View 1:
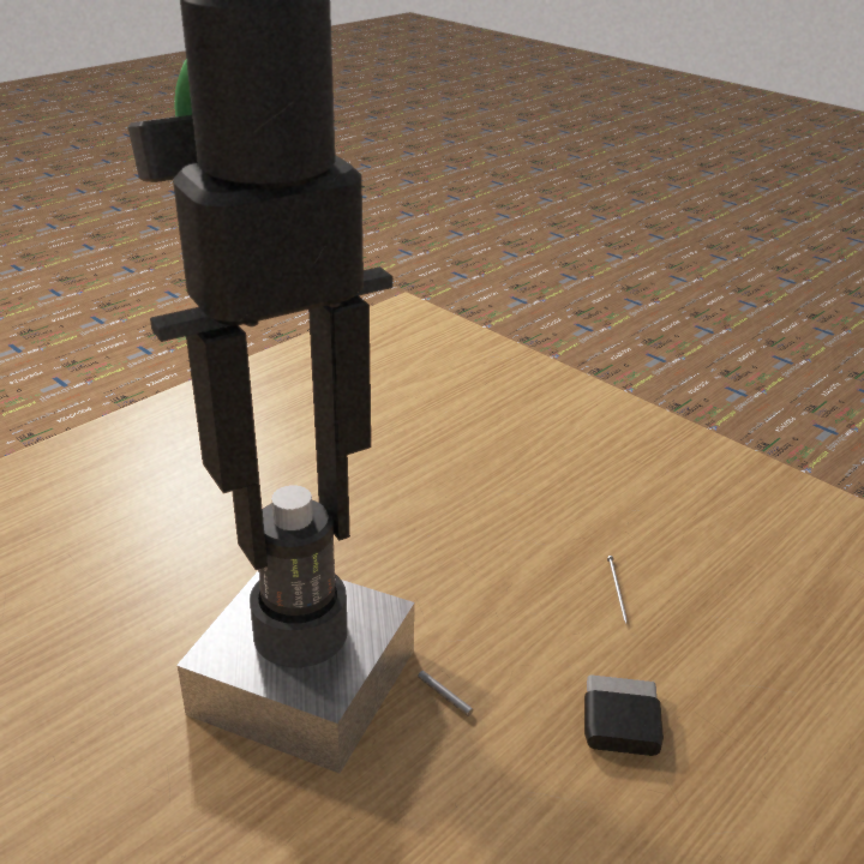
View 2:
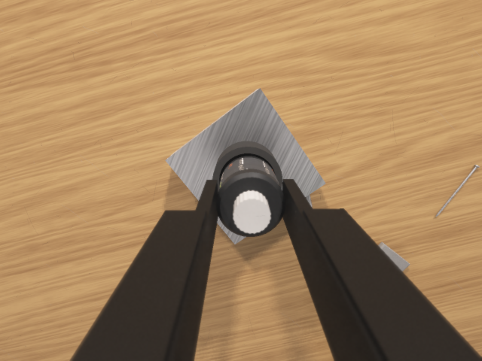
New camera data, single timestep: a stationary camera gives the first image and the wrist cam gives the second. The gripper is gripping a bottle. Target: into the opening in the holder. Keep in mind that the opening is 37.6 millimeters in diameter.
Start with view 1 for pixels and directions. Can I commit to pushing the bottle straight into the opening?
Yes. It's lined up and straight, so push it straight in.
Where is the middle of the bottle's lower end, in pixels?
[298, 592]
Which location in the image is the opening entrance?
[297, 595]
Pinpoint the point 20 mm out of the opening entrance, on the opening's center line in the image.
[295, 563]
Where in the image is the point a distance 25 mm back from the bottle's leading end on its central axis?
[295, 552]
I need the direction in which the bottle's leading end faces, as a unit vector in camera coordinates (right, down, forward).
[-0.02, 0.83, 0.55]
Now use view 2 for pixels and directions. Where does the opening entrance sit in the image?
[247, 181]
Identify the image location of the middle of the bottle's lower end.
[248, 182]
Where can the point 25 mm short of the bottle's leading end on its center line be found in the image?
[249, 194]
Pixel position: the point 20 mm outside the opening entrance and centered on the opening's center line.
[248, 190]
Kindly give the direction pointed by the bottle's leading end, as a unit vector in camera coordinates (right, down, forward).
[-0.01, -0.27, 0.96]
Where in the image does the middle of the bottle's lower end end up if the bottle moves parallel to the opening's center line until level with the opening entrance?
[248, 181]
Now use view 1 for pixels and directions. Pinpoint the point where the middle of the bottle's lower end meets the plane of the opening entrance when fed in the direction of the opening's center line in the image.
[298, 595]
